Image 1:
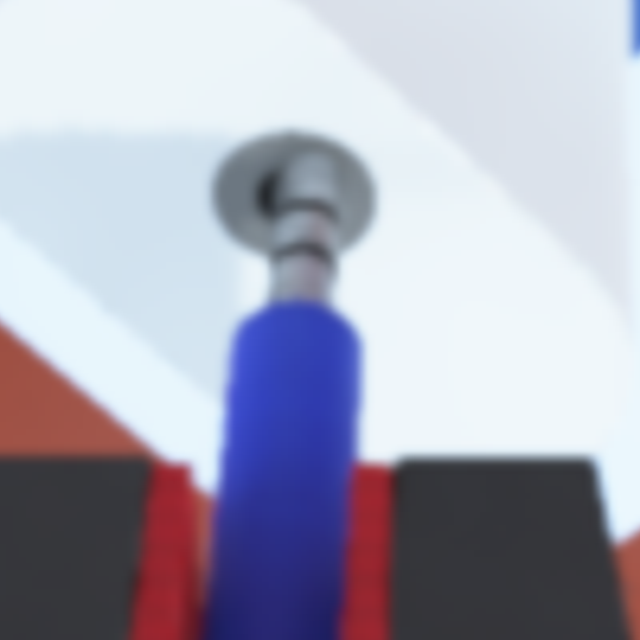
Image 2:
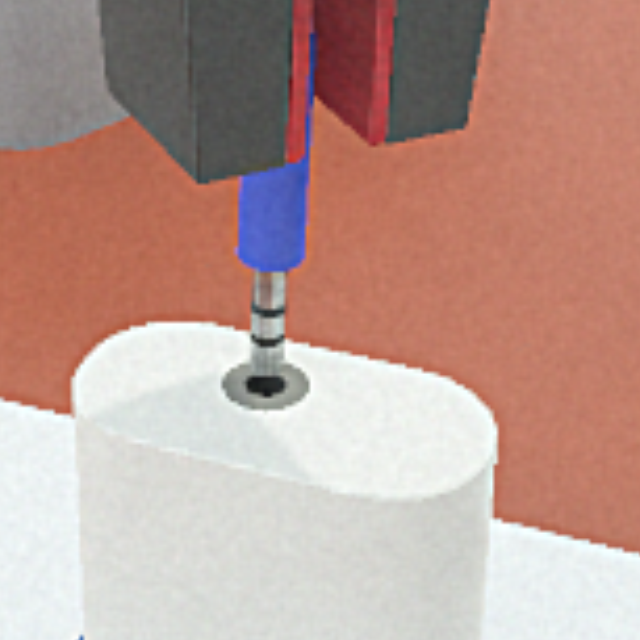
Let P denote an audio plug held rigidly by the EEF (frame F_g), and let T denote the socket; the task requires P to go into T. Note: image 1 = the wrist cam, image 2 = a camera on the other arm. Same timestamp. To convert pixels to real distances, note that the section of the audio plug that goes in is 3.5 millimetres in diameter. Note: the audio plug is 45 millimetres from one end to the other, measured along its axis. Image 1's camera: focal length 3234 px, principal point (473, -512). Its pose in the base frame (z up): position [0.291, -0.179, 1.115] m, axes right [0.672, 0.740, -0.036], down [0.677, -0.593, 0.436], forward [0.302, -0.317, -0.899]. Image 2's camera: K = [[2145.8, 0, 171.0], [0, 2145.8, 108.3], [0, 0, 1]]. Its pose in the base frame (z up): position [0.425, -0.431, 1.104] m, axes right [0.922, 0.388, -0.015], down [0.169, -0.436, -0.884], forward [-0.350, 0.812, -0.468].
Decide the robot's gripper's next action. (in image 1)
Swing the audio plug's back end 2.0° to the left, pivoting on its tip. Move the audio plug 0.6 mm to the left and 1.9 mm further from the camera. Then slide it straight in.
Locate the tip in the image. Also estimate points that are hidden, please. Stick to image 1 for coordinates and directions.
(310, 173)
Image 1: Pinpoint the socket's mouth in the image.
(295, 197)
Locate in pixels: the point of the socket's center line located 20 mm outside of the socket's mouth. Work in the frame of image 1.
(259, 463)
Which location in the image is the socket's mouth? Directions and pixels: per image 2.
(265, 384)
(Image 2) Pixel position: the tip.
(265, 372)
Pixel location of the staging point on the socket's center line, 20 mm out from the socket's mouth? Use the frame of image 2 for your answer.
(266, 215)
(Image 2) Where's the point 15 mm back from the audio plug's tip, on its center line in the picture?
(271, 245)
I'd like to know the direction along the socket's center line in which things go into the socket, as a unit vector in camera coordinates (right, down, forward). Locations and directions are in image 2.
[0.02, 0.88, 0.47]
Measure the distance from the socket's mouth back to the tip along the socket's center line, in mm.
0.2 mm
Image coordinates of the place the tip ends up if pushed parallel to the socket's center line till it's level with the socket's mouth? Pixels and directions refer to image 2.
(265, 373)
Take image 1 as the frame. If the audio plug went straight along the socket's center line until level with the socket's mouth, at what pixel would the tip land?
(310, 171)
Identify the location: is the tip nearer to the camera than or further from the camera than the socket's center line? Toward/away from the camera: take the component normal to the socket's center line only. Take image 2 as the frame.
Further
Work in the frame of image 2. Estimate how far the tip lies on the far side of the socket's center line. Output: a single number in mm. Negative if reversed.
+2.0
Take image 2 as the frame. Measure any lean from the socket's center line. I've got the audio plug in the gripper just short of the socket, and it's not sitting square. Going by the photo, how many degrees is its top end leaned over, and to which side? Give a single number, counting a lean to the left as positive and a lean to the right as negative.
-1.9°
